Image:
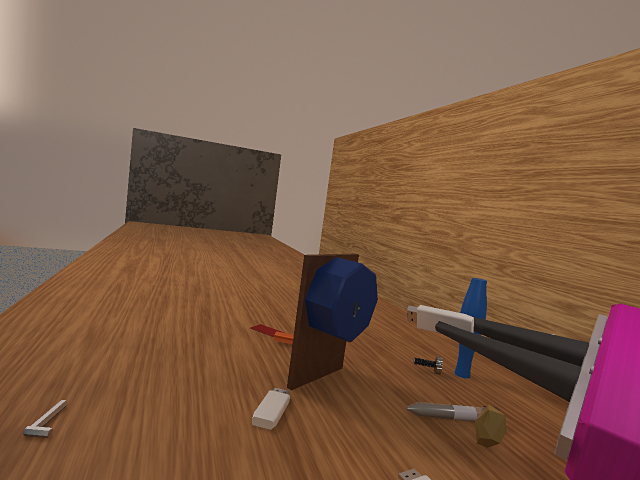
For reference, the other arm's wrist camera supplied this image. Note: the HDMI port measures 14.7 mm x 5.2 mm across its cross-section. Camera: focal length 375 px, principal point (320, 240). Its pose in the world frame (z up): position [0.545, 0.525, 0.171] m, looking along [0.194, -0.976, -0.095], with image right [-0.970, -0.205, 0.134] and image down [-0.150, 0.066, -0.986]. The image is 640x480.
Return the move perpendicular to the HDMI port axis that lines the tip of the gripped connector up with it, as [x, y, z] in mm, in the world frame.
[-0.2, -0.3, -10.6]

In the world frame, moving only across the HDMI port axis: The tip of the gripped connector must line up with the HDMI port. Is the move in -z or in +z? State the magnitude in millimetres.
-z, 11 mm

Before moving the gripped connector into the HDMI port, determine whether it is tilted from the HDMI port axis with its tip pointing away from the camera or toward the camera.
Toward

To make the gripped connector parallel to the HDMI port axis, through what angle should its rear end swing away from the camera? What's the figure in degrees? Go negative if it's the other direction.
-3

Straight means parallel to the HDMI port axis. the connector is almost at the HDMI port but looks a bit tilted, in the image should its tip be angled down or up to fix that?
its tip should be angled up.

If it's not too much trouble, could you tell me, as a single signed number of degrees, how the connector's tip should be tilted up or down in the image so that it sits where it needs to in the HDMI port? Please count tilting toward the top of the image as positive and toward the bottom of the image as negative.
+5°

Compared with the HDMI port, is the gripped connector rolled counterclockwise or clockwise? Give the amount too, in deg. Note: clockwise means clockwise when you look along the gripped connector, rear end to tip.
Hard to tell from this view: probably between 2 degrees clockwise and 26 degrees counterclockwise. A closer look or another angle would help.
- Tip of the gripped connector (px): (408, 314)
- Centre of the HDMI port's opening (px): (355, 309)
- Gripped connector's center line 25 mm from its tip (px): (438, 320)
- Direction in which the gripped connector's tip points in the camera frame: [-0.82, -0.10, 0.57]
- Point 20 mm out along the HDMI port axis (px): (373, 315)
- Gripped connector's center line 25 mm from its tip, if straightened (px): (437, 323)
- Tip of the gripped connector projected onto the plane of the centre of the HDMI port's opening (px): (356, 297)
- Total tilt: 6 degrees
